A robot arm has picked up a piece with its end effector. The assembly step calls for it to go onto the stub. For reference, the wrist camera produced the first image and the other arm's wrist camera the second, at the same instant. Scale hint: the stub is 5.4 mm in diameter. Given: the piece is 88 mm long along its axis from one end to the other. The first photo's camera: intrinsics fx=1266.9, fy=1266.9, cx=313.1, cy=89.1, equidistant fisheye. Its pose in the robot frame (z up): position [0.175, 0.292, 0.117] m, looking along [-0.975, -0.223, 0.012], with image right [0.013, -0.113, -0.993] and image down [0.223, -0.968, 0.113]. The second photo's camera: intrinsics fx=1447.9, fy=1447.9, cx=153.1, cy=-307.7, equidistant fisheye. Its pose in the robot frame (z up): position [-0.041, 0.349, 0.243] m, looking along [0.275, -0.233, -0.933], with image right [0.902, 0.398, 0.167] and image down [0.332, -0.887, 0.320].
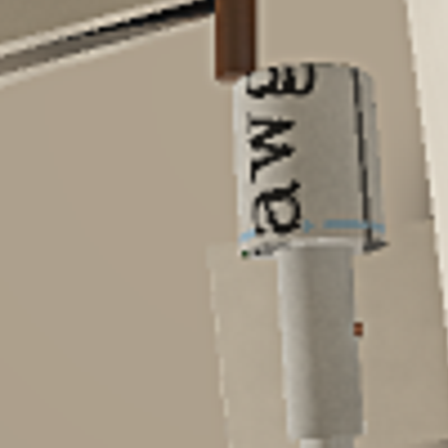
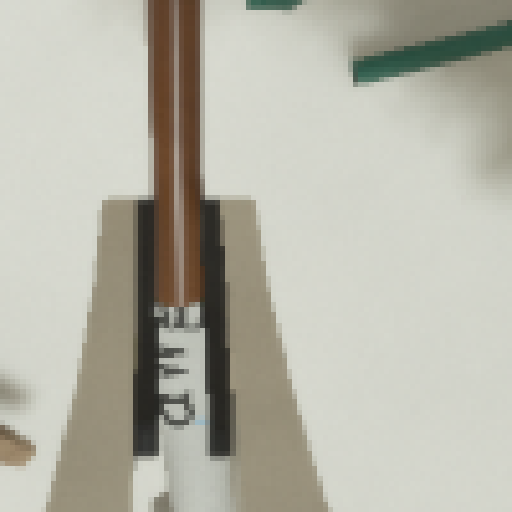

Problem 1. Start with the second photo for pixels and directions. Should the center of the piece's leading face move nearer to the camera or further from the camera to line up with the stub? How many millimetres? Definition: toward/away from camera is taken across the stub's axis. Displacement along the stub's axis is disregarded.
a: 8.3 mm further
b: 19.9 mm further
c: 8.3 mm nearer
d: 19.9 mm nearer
c
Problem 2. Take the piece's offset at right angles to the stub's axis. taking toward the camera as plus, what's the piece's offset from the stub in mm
-8.3 mm
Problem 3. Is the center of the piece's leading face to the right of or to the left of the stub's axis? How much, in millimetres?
left, 0.2 mm
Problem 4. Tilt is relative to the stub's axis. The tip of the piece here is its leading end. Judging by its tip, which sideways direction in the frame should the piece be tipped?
Right
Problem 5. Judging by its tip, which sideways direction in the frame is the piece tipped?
Left
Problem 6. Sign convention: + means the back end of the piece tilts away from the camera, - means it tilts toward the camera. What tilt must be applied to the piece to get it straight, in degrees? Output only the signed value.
-4
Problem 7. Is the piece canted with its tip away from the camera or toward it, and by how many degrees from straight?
Tip toward the camera, 4°
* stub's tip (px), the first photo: [236, 78]
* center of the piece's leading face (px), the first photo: [302, 83]
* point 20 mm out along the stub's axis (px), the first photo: [236, 241]
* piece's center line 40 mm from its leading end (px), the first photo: [325, 416]
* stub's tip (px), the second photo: [179, 292]
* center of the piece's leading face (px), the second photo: [177, 255]
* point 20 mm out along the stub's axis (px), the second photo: [181, 426]
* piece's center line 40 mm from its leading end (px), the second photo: [201, 484]
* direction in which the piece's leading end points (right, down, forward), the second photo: [-0.09, -0.95, -0.30]
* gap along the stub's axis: 1.0 mm
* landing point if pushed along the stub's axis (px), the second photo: [176, 249]
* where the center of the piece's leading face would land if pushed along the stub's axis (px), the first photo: [302, 75]
